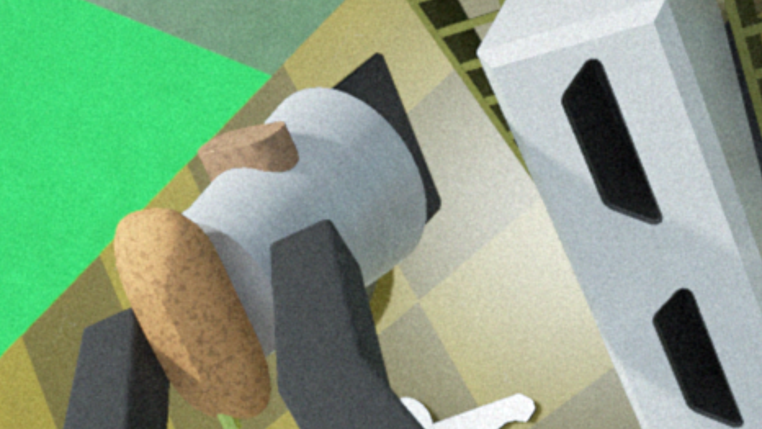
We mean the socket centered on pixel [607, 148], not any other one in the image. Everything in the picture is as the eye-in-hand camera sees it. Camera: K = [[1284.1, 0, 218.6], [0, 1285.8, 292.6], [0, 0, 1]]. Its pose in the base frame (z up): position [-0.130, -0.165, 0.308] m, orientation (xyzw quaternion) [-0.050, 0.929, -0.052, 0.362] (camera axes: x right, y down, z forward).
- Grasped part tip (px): (398, 132)
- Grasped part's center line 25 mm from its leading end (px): (323, 200)
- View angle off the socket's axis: 33°
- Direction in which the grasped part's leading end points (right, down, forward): [0.58, -0.52, 0.63]
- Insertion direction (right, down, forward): [0.40, -0.60, 0.69]
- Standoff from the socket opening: 2.8 mm
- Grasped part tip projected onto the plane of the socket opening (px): (403, 124)
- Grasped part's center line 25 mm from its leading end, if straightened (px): (351, 211)

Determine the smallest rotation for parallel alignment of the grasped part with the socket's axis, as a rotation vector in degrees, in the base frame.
[-6, -8, 6]

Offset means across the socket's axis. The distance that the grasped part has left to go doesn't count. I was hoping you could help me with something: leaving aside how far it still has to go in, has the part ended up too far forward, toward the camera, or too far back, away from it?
back

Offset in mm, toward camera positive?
-12.4 mm

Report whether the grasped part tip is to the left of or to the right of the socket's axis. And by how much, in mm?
Left, 32.6 mm

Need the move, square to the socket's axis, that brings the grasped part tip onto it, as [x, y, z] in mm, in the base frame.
[-32.7, 2.3, -12.1]
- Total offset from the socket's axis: 34.9 mm
